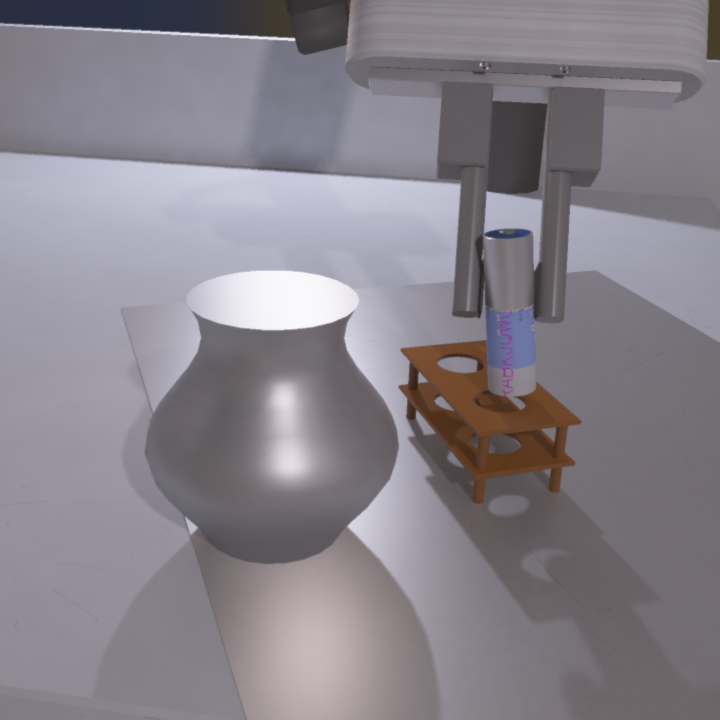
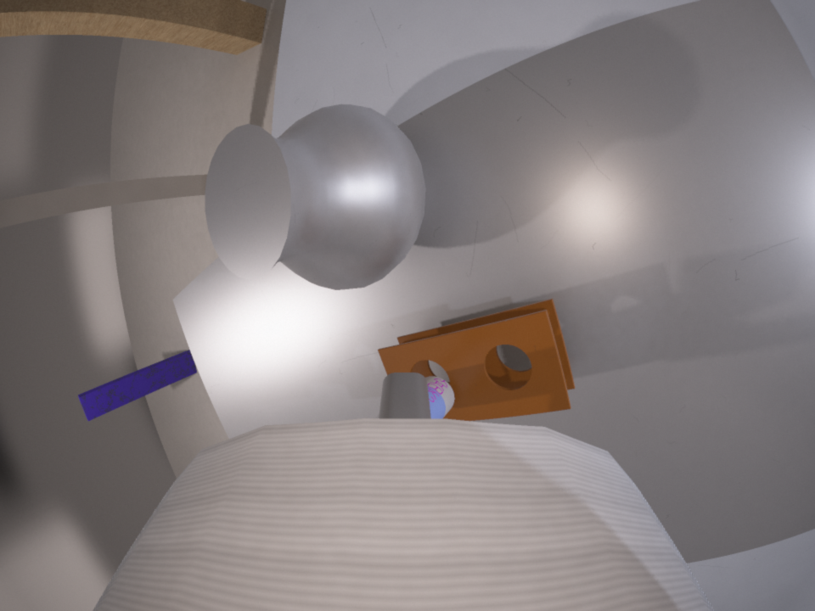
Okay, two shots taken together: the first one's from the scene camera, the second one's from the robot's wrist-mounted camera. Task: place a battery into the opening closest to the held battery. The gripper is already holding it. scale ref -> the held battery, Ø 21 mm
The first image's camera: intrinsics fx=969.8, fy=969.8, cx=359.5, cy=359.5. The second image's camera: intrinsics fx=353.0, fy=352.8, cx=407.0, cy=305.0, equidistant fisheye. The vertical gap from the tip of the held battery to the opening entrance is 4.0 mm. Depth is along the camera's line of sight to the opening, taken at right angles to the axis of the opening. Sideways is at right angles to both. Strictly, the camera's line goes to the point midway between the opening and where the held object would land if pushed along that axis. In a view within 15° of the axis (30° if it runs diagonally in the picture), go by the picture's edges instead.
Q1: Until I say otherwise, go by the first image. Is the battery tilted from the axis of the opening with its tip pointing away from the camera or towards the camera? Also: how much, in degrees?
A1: 3° towards
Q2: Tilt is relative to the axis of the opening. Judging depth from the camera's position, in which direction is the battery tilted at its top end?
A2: Away from the camera's position
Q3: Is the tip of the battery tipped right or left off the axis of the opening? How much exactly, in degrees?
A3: 7° right
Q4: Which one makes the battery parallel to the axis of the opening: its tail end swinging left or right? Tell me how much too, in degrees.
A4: 7° right
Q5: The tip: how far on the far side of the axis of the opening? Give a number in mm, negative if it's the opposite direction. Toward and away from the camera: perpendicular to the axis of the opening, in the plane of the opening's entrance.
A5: 6
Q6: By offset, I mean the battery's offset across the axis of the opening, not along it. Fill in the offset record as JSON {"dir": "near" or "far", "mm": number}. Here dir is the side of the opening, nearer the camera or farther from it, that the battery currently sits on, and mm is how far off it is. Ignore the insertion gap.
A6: {"dir": "far", "mm": 6}
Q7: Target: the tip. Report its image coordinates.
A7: (512, 388)
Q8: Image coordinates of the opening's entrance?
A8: (499, 400)
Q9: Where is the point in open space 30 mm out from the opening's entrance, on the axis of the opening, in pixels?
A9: (506, 337)
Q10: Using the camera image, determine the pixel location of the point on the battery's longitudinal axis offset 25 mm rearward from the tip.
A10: (510, 334)
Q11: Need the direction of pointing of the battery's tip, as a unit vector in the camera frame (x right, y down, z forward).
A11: [0.08, 0.94, 0.33]
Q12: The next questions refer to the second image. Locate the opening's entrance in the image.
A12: (429, 380)
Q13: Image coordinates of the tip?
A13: (435, 395)
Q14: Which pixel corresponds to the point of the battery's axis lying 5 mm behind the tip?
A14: (431, 399)
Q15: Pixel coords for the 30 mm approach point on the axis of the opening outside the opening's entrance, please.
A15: (399, 408)
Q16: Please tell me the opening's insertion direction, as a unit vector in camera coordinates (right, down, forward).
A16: [0.50, -0.25, 0.83]
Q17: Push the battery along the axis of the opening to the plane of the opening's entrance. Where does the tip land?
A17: (438, 391)
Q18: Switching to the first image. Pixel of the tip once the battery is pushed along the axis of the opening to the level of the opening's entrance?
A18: (511, 396)
